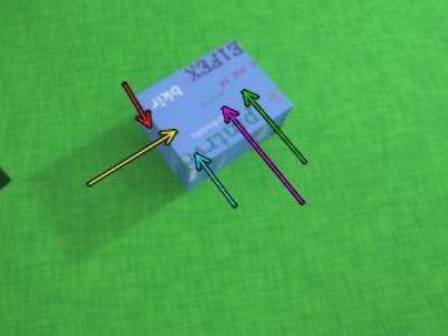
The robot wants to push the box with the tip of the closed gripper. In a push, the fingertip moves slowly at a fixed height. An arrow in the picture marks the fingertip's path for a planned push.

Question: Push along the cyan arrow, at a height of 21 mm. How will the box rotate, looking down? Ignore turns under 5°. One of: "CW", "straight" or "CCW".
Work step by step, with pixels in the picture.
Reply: The push goes from [234, 205] to [196, 155].
In the picture, it goes mostly up.
The center of mass is at [210, 115]. Projected to the push's height, it's at [211, 109].
The push's line passes left of the center of mass.
Pushing up, left of the center of mass, turns it clockwise.
Answer: CW
